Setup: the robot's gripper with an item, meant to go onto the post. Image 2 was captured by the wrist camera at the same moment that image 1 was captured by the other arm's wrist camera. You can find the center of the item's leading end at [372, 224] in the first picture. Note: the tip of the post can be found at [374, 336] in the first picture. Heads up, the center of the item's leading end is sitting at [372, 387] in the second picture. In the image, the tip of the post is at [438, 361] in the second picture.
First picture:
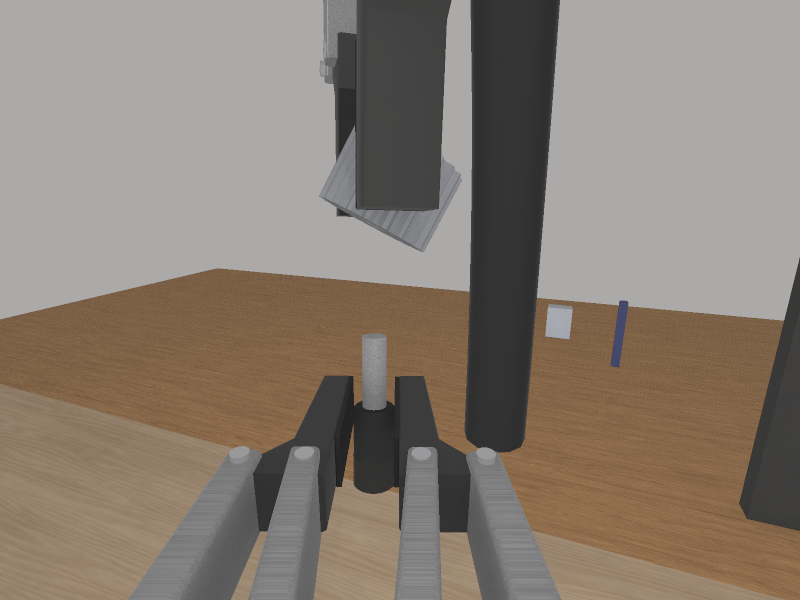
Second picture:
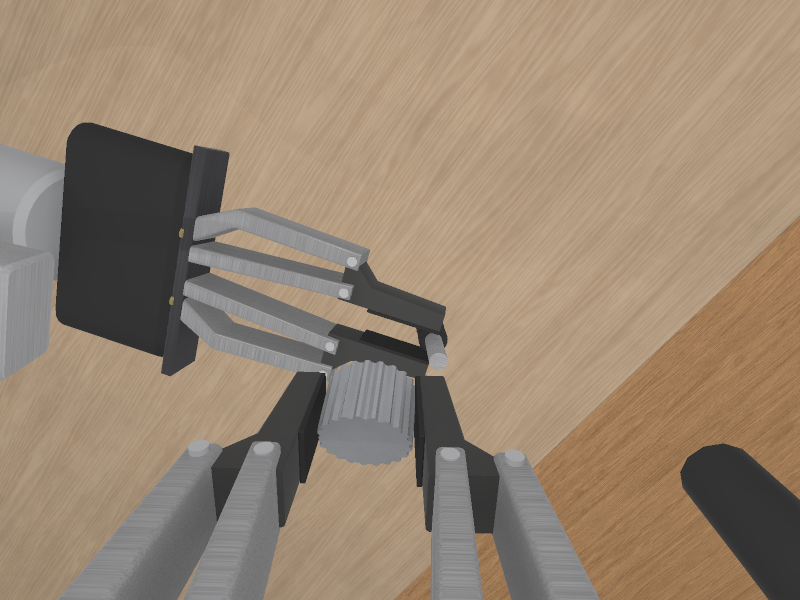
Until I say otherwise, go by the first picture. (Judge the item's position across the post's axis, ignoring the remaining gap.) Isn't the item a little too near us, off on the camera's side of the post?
Yes
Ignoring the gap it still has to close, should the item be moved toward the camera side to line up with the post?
No
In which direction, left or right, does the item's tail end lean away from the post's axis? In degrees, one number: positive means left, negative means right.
-28
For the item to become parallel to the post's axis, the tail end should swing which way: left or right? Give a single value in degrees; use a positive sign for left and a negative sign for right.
28
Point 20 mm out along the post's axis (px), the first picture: [374, 276]
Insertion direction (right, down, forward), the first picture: [-0.01, 0.99, 0.12]
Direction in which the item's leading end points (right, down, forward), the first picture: [-0.47, 0.88, 0.08]
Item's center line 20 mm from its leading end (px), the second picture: [364, 440]
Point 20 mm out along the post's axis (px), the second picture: [444, 383]
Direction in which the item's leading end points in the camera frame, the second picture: [0.09, -0.69, 0.72]
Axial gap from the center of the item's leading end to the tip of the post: 35 mm
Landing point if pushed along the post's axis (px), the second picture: [376, 347]
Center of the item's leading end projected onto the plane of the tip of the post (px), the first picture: [372, 357]
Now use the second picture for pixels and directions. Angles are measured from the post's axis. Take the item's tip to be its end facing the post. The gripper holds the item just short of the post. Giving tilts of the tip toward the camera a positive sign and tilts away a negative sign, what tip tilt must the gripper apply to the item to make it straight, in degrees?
-26°
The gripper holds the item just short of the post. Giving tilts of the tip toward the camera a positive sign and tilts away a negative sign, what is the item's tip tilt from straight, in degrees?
+26°
